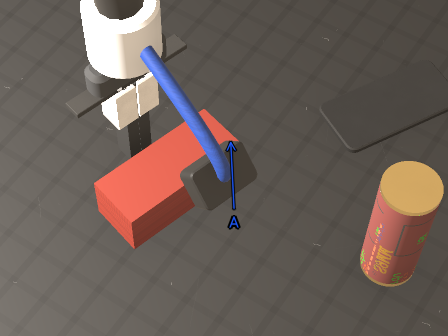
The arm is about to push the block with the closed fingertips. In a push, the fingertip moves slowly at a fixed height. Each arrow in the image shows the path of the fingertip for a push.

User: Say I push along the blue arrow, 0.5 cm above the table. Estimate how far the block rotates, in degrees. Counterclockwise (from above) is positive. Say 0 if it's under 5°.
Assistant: 27
